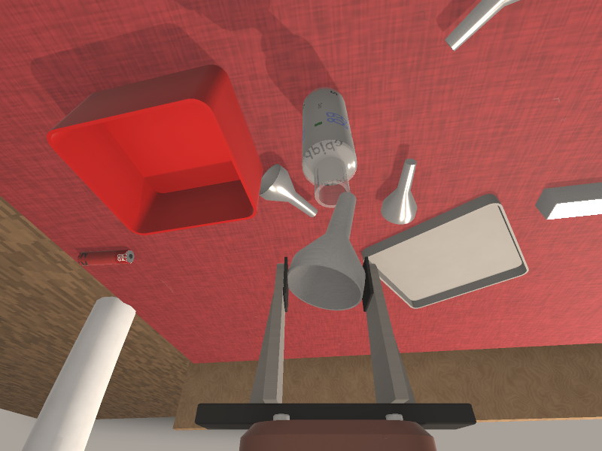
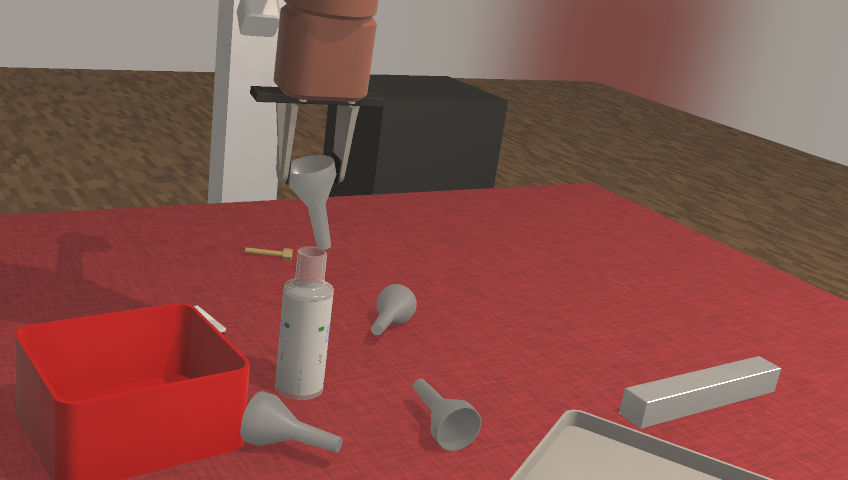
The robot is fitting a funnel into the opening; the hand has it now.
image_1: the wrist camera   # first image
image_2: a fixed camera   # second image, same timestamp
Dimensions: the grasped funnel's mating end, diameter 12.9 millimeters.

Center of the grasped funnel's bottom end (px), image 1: (347, 198)
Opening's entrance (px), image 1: (332, 194)
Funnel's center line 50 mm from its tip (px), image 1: (329, 264)
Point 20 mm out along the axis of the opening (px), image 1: (334, 218)
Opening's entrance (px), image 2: (312, 251)
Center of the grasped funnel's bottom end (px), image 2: (324, 246)
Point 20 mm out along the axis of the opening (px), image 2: (315, 226)
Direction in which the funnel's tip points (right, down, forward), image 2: [0.12, 0.89, 0.43]
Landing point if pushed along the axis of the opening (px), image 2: (323, 251)
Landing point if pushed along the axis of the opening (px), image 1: (346, 194)
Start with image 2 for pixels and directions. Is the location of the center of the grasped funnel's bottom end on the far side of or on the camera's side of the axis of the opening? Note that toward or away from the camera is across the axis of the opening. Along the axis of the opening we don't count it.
Far side
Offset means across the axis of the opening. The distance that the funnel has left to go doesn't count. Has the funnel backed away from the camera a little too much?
Yes
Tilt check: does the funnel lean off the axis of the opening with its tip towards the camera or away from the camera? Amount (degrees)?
Away, 5 degrees
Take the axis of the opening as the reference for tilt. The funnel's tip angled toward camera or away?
away
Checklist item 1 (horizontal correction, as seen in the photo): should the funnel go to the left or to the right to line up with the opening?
Left
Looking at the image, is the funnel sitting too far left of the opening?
No
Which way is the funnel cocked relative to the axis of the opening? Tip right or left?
Right
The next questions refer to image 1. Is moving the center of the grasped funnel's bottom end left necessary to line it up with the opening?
Yes
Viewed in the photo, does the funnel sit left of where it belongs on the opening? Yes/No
No
